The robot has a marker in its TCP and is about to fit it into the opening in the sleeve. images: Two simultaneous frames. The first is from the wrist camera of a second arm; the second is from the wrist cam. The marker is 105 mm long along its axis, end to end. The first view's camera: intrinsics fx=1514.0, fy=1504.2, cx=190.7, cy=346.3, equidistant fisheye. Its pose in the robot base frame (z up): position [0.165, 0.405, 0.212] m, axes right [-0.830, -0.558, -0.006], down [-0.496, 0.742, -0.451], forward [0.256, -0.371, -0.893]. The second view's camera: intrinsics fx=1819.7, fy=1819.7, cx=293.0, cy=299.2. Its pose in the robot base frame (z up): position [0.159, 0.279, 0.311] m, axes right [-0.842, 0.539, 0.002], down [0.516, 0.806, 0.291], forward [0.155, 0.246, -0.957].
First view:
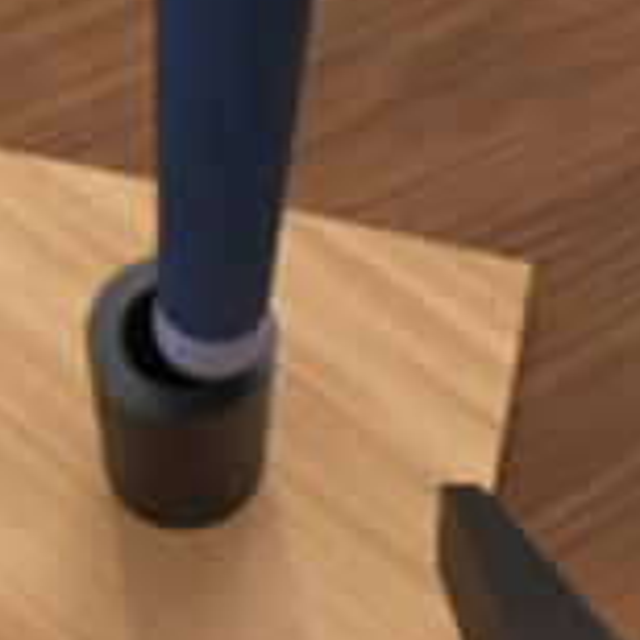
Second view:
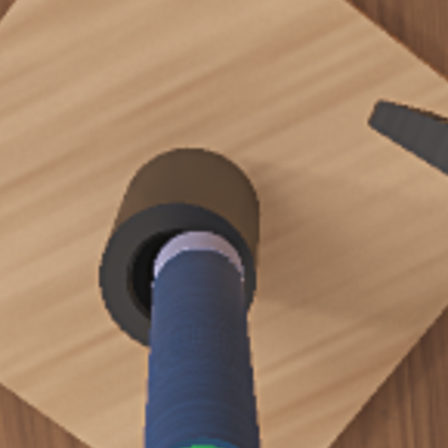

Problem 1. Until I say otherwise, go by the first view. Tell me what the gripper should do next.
Swing the marker's rear end 3° further from the camera, pivoting on its leading end. Move the marker 0.0037 m to the left and 0.0022 m further from the camera. Then push it straight in.
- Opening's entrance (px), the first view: (181, 333)
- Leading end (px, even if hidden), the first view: (211, 330)
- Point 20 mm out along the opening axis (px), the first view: (178, 252)
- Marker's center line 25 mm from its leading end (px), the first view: (217, 232)
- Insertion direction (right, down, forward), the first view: [0.01, 0.45, 0.89]
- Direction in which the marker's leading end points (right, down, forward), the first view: [-0.02, 0.41, 0.91]
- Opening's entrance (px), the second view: (177, 279)
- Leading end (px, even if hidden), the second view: (198, 272)
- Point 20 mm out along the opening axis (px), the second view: (169, 318)
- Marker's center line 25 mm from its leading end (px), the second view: (199, 322)
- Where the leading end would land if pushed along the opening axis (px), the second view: (200, 263)
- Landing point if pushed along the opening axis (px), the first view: (210, 348)
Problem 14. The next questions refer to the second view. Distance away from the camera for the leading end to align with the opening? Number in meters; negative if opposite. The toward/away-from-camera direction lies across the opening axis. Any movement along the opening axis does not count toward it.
0.0031
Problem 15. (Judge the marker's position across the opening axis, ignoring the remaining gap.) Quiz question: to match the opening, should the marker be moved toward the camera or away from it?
Away from it
